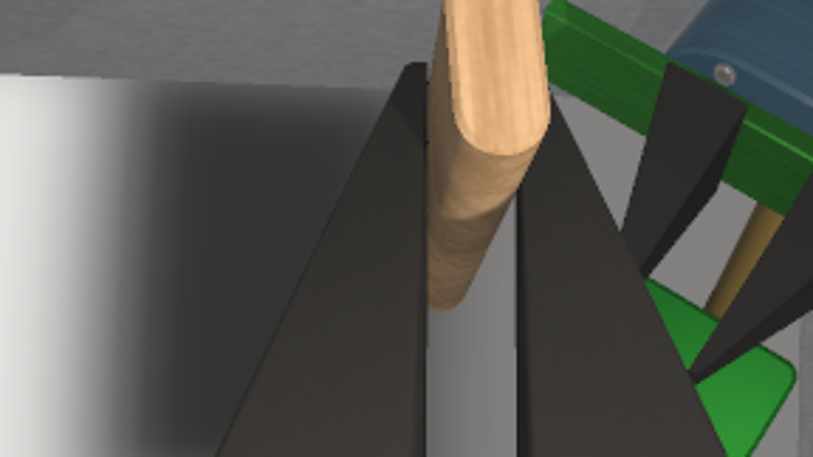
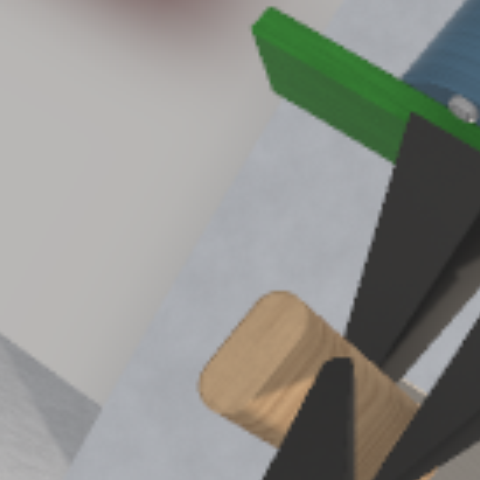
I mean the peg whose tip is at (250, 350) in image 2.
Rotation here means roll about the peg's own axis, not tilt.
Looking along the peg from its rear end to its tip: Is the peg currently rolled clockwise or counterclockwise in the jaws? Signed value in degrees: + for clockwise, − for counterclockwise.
-4.9

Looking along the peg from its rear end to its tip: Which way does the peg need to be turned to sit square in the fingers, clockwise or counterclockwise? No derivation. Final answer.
clockwise

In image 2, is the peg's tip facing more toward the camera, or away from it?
toward

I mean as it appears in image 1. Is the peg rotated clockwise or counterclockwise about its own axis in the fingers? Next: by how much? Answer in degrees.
counterclockwise, 4.9°

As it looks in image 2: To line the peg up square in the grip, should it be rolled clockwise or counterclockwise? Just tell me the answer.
counterclockwise
